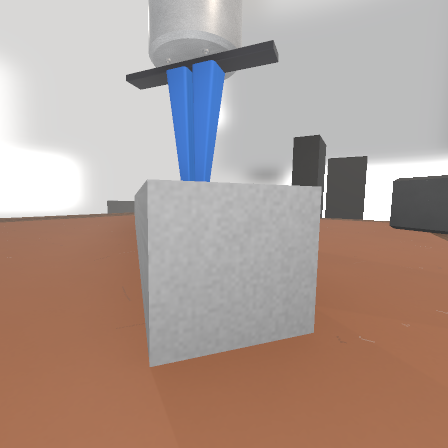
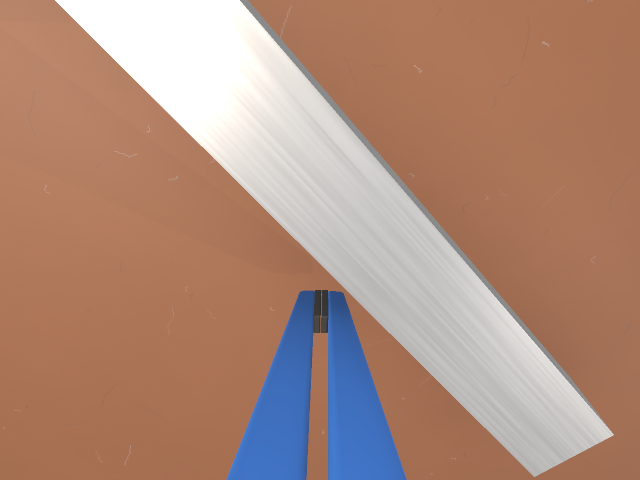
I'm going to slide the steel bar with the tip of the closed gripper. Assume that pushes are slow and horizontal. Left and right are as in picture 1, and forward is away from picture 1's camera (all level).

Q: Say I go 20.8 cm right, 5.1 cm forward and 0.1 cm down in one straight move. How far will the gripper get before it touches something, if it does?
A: About 20.0 cm
